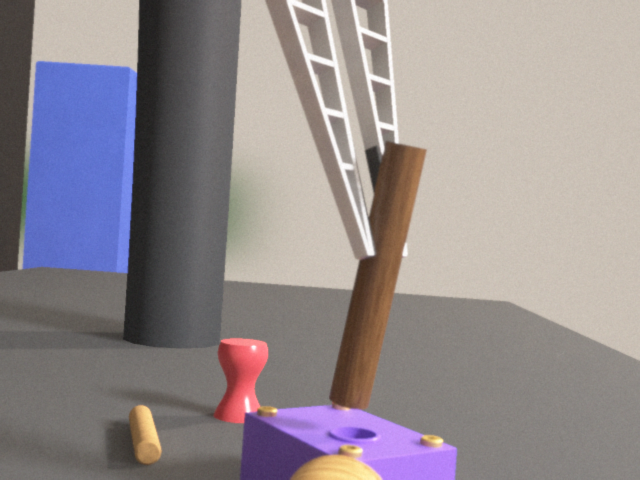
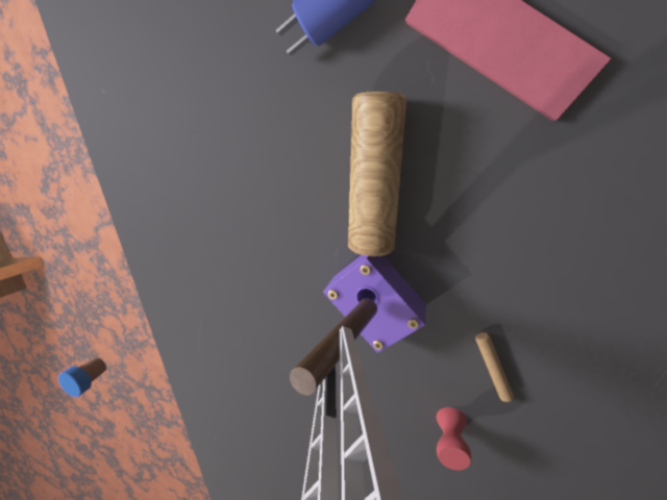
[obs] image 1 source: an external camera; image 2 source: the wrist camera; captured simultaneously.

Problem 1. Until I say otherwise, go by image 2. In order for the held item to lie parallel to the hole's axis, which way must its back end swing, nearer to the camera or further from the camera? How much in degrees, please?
2 degrees further
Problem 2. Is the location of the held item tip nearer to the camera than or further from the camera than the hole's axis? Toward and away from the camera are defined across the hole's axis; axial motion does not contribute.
further
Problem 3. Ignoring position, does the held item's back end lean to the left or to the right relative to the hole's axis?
left
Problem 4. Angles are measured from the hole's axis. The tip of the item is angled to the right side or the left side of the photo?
It is angled to the right side.
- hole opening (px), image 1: (354, 432)
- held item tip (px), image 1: (348, 401)
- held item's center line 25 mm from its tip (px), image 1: (365, 325)
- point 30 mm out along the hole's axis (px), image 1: (361, 336)
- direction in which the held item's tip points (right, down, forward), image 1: [-0.21, 0.97, 0.13]
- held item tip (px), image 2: (368, 307)
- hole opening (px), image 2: (366, 297)
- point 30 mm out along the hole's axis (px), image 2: (356, 321)
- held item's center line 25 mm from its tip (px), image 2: (353, 324)
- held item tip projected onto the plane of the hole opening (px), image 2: (370, 301)
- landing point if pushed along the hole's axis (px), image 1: (346, 430)
